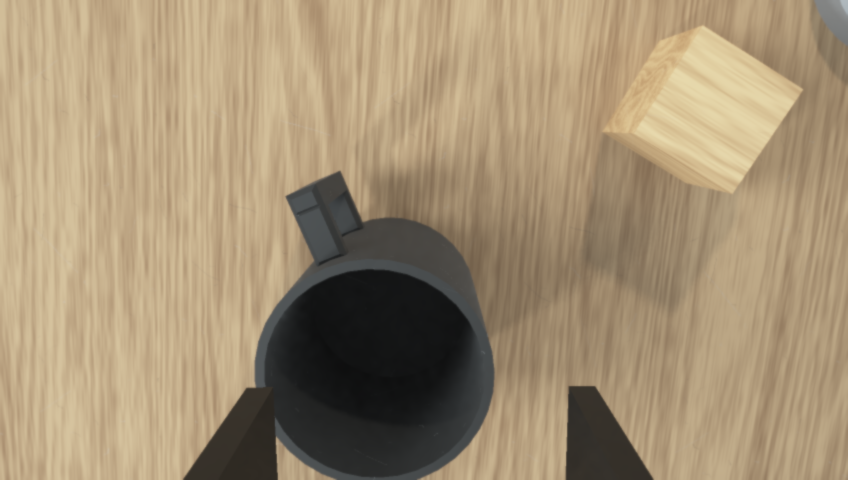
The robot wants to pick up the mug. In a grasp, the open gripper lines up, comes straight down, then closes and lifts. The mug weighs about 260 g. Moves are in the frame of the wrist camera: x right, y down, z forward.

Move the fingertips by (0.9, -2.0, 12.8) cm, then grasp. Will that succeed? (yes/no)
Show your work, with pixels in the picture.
Open fingertips: (368, 294) and (518, 293)
Their height above the table: 5.2 cm
Way in: clear.
The fingers overlap it by 4.6 cm from their tips.
Width at the pads: 1.5 cm
Once gripped, the pads press on it about 10° from head-on.
Weight: about 260 g
Center of mass: (379, 314), 4.0 cm horizontally from the middle of where it's gripped
The pads can hold that.
Answer: yes
